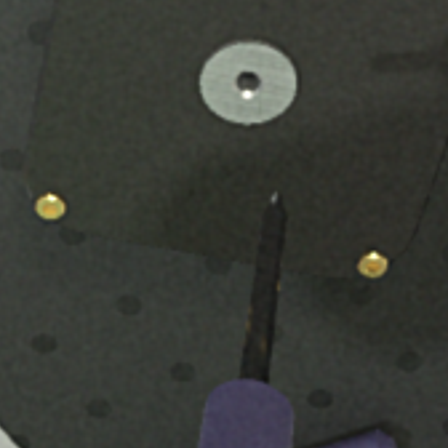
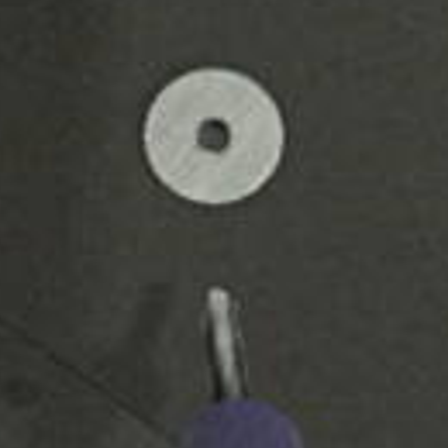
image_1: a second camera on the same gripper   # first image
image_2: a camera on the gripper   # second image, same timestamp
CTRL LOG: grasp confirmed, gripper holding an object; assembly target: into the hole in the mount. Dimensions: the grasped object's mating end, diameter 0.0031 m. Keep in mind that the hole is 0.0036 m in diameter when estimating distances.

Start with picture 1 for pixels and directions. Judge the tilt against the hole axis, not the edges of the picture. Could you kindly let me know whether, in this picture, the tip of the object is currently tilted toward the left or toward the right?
The tip is tilted toward the right.
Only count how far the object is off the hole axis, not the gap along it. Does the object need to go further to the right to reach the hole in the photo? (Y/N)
N
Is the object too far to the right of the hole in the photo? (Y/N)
Y
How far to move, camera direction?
1.5 mm away from the camera.
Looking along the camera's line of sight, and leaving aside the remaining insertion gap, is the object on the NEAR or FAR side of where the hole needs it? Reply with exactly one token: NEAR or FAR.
NEAR
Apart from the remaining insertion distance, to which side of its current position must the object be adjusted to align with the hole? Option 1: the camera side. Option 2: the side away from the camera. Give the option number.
2
